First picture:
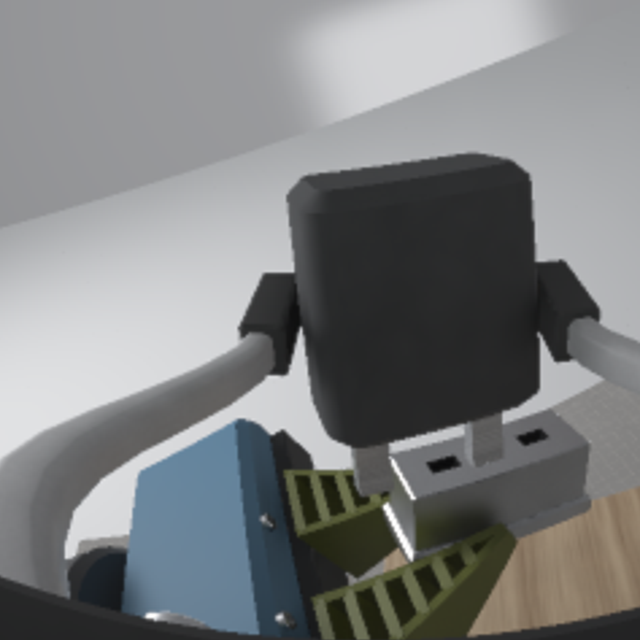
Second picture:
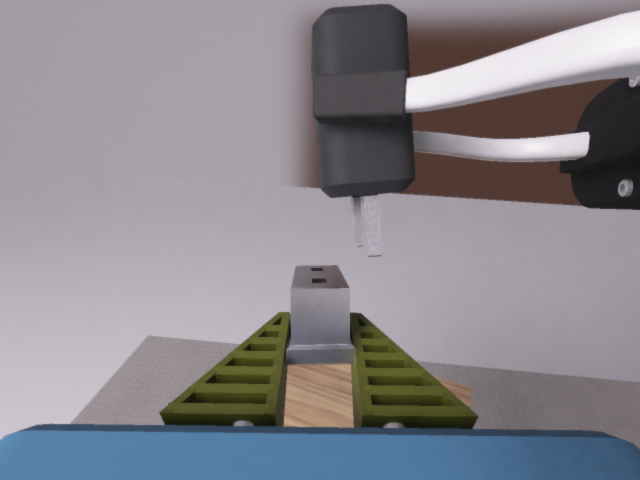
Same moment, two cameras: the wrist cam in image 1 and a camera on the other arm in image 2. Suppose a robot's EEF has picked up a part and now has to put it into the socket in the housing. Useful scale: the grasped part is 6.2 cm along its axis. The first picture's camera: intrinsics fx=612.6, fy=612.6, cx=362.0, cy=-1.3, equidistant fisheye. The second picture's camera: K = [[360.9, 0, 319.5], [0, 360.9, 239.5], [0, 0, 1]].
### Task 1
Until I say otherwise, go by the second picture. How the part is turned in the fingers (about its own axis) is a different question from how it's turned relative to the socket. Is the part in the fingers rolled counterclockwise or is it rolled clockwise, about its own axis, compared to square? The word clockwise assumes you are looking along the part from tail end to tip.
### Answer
counterclockwise
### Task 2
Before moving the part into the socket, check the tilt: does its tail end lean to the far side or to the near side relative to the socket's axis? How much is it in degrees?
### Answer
near side, 1°
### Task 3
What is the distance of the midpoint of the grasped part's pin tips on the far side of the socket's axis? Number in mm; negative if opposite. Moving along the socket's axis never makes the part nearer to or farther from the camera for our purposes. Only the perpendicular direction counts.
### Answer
-18
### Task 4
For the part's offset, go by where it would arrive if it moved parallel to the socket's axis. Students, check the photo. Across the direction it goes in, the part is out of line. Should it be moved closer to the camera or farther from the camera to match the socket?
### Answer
Farther
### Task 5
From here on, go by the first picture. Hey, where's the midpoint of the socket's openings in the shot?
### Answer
(489, 451)
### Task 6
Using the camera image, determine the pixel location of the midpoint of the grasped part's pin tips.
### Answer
(431, 475)
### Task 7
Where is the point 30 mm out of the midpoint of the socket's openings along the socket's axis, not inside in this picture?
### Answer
(491, 343)
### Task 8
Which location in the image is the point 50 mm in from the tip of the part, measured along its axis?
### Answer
(411, 239)
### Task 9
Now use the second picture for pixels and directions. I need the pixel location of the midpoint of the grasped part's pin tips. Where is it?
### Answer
(366, 250)
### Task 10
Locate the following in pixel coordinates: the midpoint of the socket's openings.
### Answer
(318, 274)
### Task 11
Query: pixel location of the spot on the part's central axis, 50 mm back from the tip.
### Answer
(354, 80)
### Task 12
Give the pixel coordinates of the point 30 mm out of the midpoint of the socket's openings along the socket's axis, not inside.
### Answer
(317, 190)
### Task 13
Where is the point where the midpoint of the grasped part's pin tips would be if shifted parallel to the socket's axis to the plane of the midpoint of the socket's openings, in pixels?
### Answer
(366, 285)
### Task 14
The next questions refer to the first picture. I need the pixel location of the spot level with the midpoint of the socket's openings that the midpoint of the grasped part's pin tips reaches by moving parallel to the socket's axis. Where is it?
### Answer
(431, 512)
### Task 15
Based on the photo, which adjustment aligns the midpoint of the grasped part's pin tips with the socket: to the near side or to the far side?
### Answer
far side
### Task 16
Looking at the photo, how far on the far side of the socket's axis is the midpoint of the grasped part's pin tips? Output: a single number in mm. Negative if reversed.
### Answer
-21
